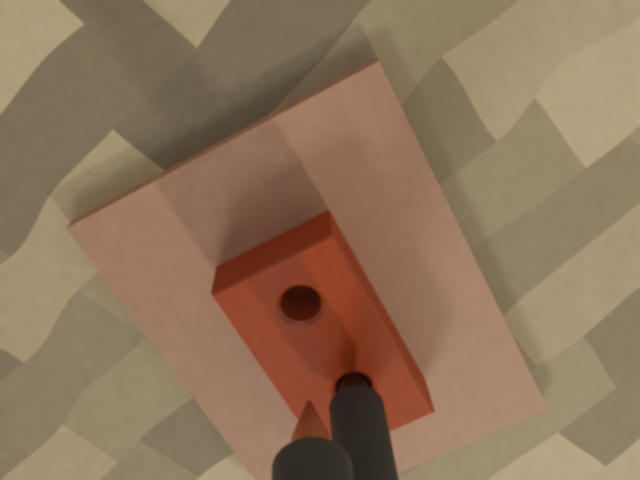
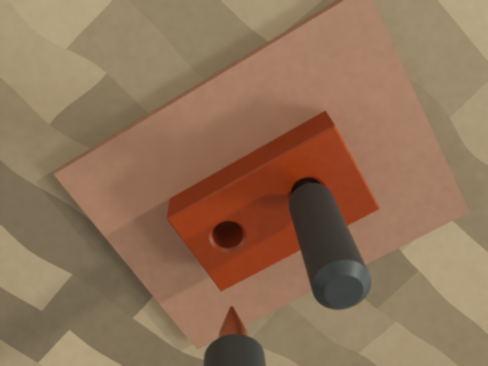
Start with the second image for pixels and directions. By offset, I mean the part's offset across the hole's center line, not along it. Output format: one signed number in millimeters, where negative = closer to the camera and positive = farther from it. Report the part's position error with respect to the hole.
-1
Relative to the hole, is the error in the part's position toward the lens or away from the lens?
Toward the lens
